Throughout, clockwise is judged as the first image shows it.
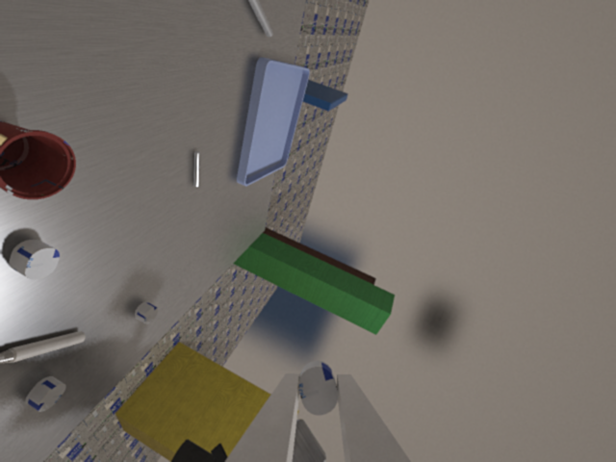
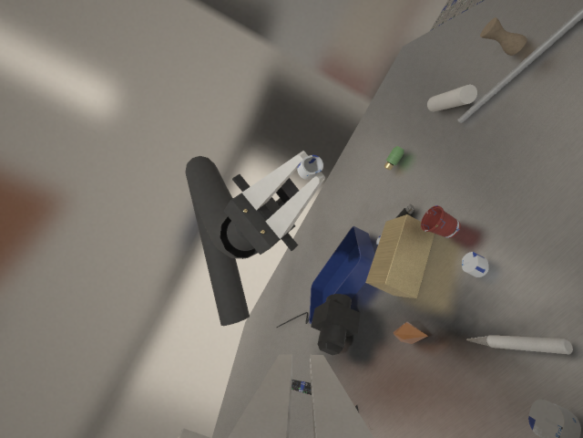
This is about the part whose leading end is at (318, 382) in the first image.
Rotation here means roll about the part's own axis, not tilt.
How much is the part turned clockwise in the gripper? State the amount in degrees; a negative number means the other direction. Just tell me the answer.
-16
